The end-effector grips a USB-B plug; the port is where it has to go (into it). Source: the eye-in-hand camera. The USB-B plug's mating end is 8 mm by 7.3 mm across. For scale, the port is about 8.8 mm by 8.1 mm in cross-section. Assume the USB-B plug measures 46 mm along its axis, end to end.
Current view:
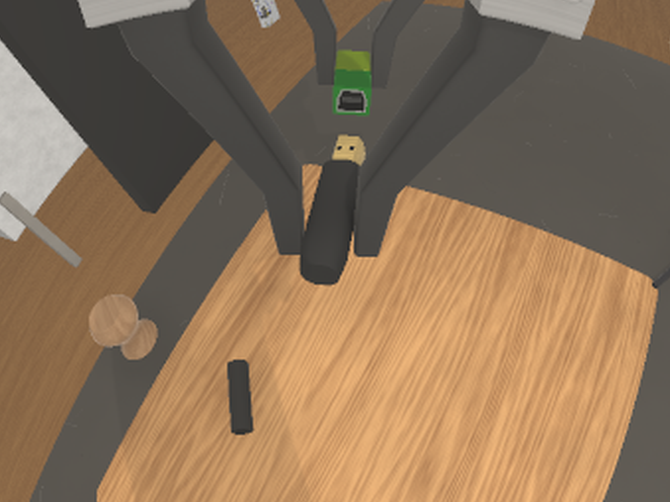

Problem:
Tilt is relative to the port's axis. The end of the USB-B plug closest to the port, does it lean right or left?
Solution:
It leans right.
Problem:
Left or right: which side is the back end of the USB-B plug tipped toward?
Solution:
Left
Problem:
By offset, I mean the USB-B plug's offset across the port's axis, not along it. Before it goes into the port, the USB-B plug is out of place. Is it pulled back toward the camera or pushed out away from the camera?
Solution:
Pulled back
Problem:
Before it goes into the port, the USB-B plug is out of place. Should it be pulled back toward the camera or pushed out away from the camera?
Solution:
Pushed out
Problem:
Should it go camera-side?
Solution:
No.
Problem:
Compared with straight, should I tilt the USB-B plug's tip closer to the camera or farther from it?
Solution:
Farther from the camera.
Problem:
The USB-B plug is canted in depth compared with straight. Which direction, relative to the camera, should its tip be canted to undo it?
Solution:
Away from the camera
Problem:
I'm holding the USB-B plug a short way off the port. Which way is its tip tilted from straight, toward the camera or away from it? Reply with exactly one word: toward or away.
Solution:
toward
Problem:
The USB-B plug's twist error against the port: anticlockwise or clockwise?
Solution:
The twist error is anticlockwise.
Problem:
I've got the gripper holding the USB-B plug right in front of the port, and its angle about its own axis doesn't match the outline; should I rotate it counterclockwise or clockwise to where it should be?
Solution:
Rotate it 10° clockwise.
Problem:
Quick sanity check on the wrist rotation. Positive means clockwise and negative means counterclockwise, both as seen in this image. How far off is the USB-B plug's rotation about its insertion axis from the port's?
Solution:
-10°
